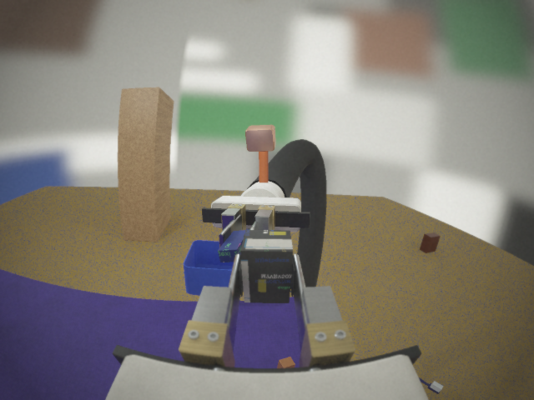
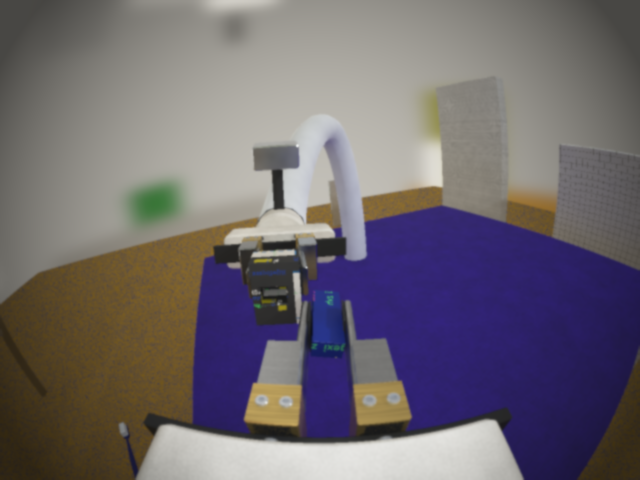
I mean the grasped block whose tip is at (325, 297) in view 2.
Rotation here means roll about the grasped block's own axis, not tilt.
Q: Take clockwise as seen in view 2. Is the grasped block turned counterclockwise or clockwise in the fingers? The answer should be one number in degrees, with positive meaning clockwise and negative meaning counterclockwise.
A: 8.3
